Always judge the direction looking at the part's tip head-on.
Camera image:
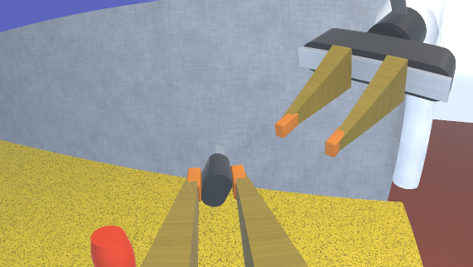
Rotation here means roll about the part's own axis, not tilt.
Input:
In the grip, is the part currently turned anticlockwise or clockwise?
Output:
anticlockwise

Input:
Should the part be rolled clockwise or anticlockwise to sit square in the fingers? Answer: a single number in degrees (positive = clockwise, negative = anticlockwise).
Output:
26
